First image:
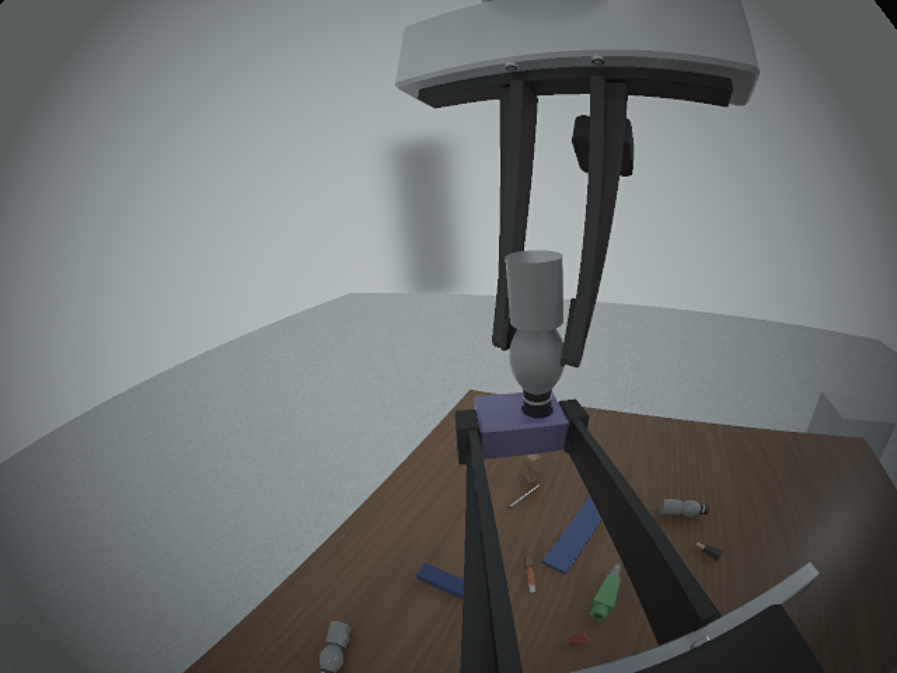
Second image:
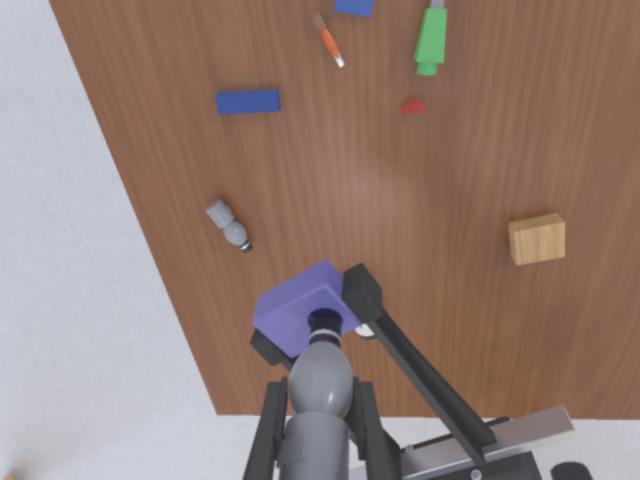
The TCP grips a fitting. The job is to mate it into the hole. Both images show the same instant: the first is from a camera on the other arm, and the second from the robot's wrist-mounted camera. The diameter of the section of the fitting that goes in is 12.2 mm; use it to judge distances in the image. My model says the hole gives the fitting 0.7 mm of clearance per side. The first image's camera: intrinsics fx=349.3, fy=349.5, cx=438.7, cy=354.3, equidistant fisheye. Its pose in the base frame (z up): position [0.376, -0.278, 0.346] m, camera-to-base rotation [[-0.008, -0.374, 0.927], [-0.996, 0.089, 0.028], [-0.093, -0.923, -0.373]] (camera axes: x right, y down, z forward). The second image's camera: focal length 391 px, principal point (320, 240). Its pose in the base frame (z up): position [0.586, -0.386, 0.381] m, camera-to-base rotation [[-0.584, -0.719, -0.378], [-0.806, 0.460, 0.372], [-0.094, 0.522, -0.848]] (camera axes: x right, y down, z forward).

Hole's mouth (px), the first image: (537, 408)
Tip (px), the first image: (537, 409)
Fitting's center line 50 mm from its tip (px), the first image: (536, 298)
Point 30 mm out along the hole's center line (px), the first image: (541, 345)
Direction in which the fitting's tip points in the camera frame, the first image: [0.14, 0.88, 0.46]
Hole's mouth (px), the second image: (325, 321)
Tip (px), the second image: (326, 326)
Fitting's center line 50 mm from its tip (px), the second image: (315, 457)
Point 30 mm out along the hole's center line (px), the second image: (322, 386)
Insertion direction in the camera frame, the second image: [0.04, -0.56, 0.83]
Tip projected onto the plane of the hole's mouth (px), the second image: (326, 324)
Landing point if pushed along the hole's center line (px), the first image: (537, 411)
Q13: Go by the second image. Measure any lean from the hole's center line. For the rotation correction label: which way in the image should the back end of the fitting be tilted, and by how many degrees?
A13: Right, 2°
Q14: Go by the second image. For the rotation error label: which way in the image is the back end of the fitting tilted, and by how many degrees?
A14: Left, 2°
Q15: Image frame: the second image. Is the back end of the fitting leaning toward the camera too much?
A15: No
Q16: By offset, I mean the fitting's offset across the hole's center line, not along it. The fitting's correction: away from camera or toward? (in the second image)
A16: Toward the camera.
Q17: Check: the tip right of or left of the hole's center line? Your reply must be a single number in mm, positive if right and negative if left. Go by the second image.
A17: 0.6
